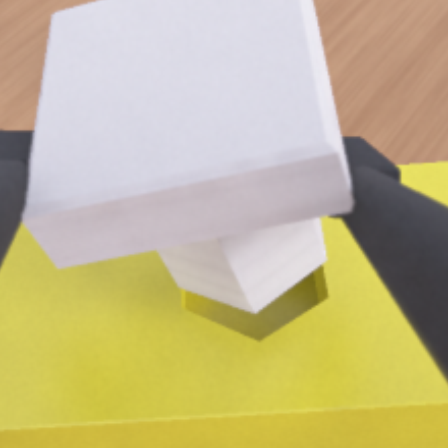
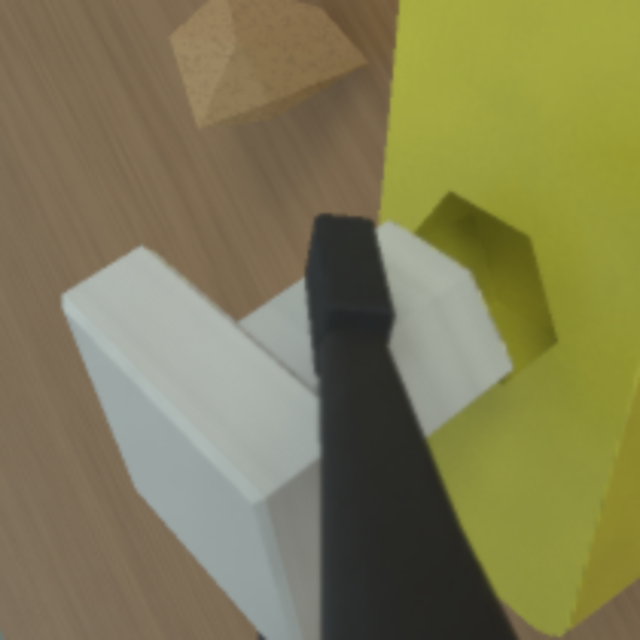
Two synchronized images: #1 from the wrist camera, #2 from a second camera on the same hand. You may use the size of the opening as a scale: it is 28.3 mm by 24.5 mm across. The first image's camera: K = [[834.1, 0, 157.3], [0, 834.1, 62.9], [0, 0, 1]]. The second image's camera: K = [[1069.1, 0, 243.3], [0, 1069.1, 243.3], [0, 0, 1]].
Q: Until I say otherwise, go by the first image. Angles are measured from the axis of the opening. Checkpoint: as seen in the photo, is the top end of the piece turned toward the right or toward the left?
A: left
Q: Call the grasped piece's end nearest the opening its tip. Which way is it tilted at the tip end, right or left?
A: right
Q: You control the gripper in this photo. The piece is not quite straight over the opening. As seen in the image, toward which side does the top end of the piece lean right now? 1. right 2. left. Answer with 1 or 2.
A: 2
